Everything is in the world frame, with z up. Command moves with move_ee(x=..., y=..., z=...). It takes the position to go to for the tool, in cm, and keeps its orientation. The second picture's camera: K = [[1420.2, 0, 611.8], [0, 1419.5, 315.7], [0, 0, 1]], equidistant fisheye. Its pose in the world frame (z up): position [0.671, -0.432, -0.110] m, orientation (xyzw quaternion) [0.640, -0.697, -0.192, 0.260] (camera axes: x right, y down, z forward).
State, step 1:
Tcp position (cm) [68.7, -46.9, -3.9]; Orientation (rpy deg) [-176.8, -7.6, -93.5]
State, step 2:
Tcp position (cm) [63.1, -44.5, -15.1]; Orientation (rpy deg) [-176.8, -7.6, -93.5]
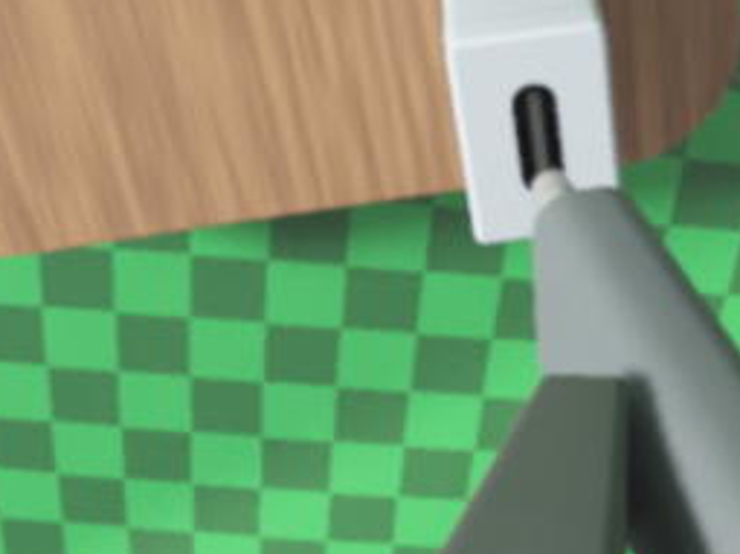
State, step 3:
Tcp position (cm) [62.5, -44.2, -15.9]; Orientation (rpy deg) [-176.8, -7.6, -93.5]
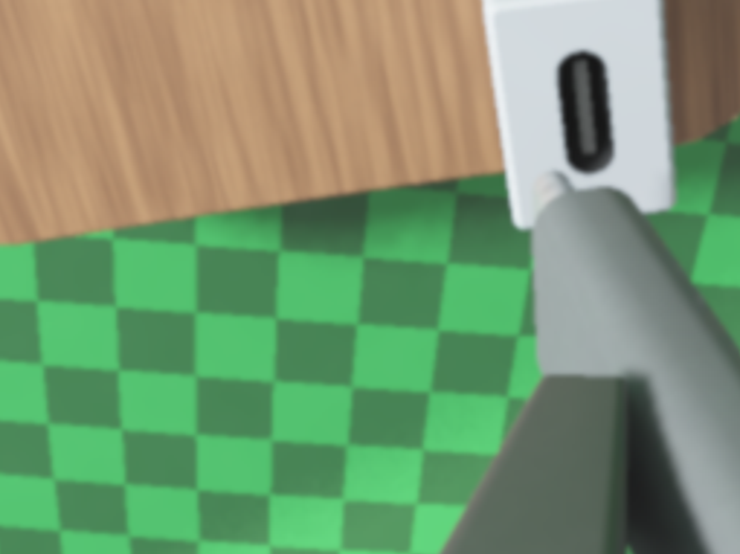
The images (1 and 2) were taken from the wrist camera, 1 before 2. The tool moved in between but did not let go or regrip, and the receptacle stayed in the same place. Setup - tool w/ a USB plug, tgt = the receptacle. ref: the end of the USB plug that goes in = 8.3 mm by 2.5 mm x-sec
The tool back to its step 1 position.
move_ee(x=68.7, y=-46.9, z=-3.9)
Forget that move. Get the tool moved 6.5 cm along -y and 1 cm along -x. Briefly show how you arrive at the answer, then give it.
Now at [62.5, -44.2, -15.9]
Move by [-1.0, -6.5, 0.0]
x: 62.5 - 1.0 = 61.5
y: -44.2 - 6.5 = -50.7
z: -15.9 + 0.0 = -15.9
Answer: move_ee(x=61.5, y=-50.7, z=-15.9)
